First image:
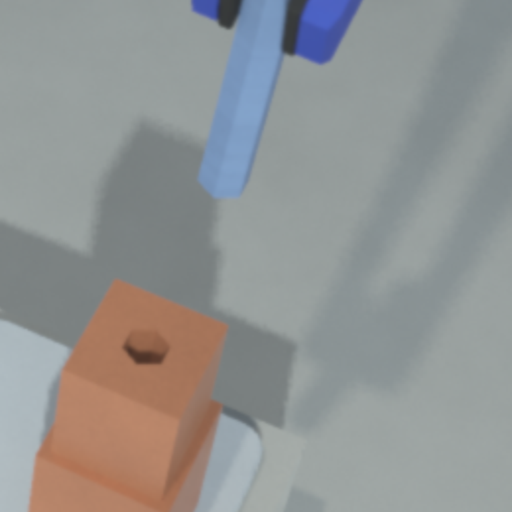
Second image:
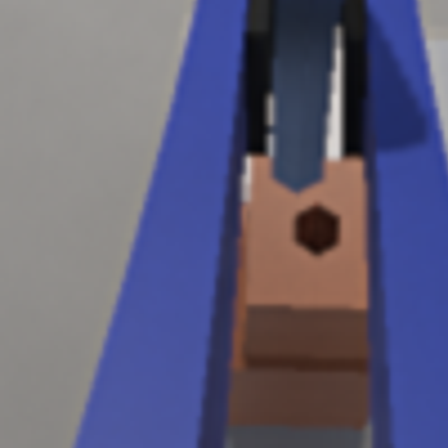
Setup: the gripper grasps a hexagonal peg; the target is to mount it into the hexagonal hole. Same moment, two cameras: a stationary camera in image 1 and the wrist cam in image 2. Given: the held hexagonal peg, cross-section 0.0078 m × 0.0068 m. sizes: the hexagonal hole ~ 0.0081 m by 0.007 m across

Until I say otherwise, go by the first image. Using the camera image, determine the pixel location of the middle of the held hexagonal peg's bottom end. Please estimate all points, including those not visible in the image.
x=222, y=181

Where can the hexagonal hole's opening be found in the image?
x=146, y=347

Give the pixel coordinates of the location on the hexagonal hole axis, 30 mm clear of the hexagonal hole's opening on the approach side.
x=169, y=229

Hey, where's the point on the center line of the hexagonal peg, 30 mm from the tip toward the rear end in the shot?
x=261, y=39

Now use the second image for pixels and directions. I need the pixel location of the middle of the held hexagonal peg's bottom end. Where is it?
x=297, y=164

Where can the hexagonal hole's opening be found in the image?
x=317, y=229

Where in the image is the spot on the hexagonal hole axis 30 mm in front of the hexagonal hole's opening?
x=333, y=146

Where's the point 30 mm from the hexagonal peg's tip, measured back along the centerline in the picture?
x=304, y=55

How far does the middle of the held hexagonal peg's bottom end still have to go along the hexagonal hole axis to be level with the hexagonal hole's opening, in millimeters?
37.9 mm

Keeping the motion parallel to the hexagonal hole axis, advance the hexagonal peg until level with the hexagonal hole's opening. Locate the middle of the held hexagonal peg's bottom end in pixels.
x=282, y=269

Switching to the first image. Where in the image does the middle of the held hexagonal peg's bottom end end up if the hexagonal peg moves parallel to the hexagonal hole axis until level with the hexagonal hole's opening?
x=189, y=334

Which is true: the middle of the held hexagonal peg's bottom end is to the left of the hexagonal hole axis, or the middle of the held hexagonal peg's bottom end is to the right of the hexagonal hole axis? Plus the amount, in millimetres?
Right, 6.5 mm

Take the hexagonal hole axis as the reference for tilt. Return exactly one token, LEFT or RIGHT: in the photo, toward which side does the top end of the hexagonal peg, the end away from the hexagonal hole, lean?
RIGHT

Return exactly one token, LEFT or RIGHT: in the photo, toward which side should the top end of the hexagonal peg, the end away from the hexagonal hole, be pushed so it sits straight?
LEFT

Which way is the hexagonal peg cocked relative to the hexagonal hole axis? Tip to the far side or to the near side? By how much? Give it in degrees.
0°

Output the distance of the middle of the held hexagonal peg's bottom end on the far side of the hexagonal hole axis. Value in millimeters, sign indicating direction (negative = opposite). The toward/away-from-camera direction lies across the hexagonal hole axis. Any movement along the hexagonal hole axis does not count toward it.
4.6

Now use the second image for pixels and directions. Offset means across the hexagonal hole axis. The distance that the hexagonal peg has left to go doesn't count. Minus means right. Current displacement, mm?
4.2 mm

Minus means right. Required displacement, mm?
-4.2 mm
